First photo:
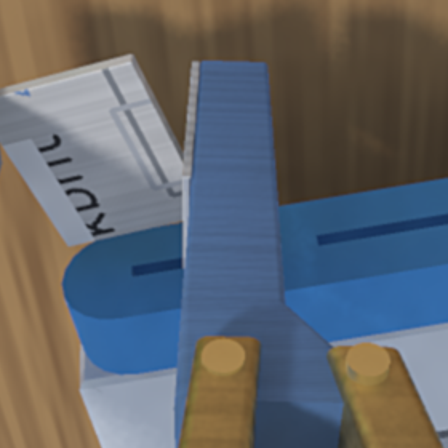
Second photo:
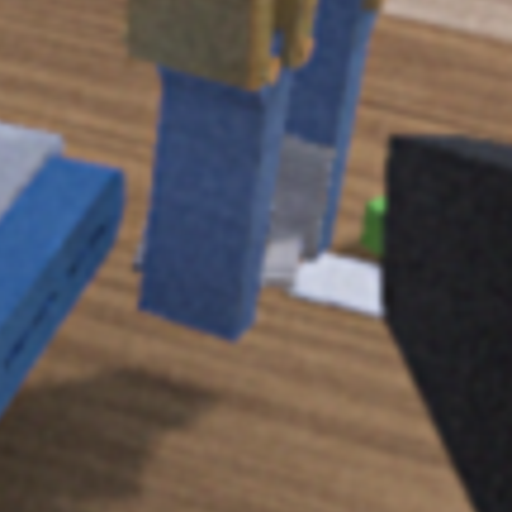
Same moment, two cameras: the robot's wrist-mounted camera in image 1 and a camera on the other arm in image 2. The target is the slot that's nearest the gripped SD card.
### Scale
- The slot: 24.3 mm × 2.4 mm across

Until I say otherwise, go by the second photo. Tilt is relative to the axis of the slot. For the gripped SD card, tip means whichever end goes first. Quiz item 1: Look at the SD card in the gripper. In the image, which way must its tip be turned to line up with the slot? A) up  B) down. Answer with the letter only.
A

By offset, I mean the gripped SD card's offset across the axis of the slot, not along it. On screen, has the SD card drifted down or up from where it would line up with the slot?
Up

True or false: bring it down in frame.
True

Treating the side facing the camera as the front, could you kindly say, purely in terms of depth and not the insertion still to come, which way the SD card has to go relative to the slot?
Toward the front

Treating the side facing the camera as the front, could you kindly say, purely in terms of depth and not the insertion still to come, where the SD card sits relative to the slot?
Behind it

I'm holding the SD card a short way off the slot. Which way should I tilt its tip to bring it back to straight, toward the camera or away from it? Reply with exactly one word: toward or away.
away

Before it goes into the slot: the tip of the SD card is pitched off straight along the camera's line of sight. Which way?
Toward the lens
